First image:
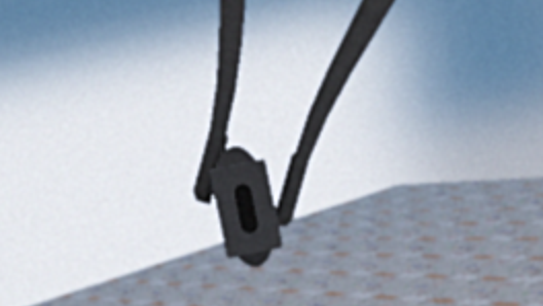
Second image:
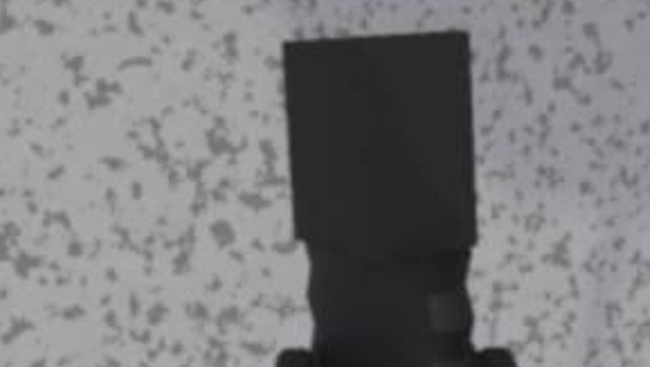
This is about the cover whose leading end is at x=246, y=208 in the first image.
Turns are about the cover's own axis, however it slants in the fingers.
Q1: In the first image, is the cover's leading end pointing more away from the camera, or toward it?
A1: toward

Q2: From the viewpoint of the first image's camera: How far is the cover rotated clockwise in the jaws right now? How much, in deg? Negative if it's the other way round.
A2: -27

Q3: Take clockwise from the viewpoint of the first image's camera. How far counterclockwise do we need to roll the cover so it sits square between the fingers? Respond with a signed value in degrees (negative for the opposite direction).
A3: -27

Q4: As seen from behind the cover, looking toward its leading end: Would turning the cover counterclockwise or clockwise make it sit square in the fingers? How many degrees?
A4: counterclockwise, 27°
